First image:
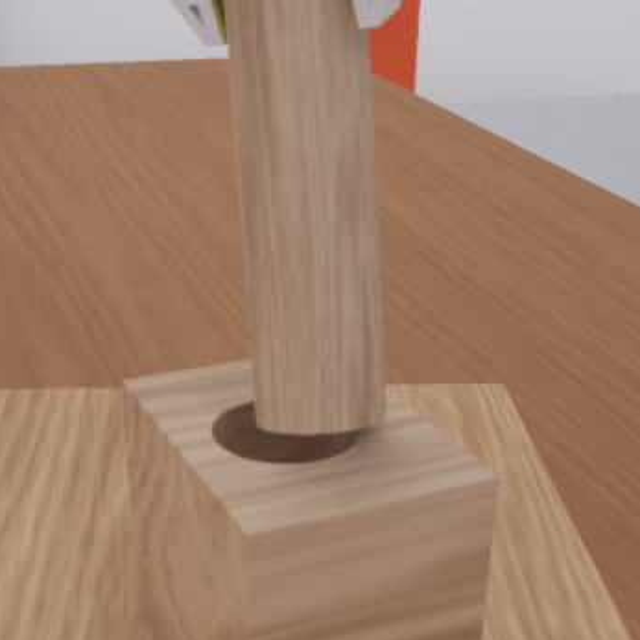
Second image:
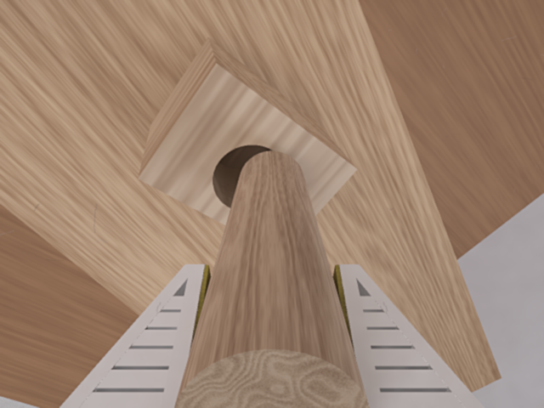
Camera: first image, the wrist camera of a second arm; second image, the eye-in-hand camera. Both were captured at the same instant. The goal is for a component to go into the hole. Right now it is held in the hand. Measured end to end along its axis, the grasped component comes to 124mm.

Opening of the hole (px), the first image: (285, 429)
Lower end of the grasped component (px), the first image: (321, 419)
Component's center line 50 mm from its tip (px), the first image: (307, 192)
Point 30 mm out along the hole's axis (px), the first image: (286, 306)
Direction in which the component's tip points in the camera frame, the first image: [0.06, 0.96, 0.27]
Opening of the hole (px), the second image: (250, 180)
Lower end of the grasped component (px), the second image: (272, 183)
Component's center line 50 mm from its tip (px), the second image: (272, 228)
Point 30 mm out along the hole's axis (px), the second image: (261, 215)
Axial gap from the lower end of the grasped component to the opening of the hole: 4.6 mm
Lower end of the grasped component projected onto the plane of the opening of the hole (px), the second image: (270, 178)
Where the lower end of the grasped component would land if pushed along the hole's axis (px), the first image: (321, 437)
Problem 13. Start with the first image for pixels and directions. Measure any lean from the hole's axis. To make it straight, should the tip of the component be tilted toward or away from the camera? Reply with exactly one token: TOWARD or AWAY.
AWAY
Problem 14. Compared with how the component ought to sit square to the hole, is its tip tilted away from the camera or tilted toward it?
Toward it
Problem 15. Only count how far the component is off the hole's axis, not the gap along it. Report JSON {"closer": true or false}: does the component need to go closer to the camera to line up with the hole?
{"closer": false}
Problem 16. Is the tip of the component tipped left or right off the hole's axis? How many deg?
Right, 5°
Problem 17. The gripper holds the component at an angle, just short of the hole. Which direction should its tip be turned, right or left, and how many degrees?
Left, 5 degrees
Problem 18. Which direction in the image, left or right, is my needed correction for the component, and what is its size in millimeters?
Left, 8.1 mm
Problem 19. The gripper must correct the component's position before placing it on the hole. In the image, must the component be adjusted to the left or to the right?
To the left
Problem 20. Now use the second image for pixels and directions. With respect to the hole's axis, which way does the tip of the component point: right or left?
Right
